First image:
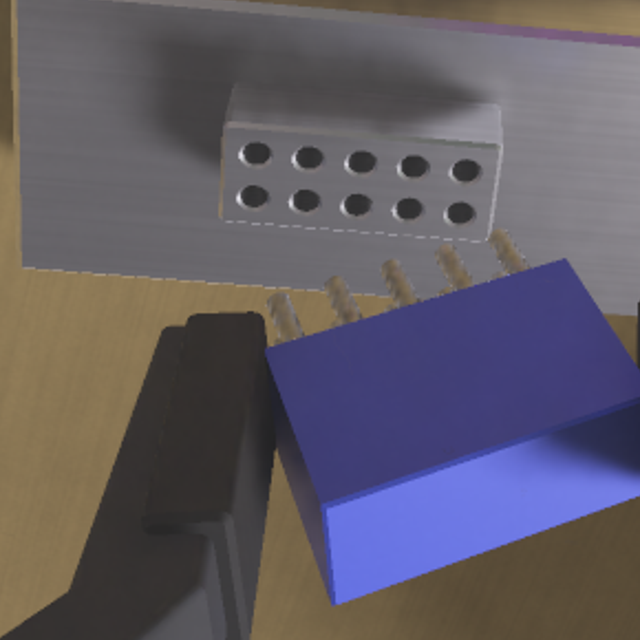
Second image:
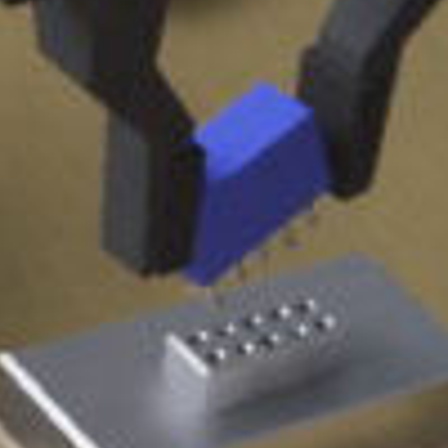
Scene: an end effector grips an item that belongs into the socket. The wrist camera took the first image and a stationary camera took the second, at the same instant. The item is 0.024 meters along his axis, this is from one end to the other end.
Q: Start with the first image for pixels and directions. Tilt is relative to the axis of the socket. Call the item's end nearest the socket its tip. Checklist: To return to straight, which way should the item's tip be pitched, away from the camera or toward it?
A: The tip should be pitched 2° away from the camera.
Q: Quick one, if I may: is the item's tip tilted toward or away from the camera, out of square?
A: Toward
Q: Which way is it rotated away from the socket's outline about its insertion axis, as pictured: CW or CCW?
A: CCW
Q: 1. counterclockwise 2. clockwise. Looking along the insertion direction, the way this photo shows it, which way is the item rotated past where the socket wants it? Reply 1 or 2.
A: 1
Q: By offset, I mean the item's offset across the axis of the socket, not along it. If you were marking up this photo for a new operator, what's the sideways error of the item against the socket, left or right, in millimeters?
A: Right, 3.7 mm
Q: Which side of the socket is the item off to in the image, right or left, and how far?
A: Right, 3.7 mm
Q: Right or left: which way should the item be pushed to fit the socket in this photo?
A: It should be pushed to the left.
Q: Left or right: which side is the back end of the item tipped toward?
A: Right
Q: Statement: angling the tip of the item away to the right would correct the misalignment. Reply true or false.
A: true
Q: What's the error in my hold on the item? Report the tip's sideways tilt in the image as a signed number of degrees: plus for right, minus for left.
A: -21°
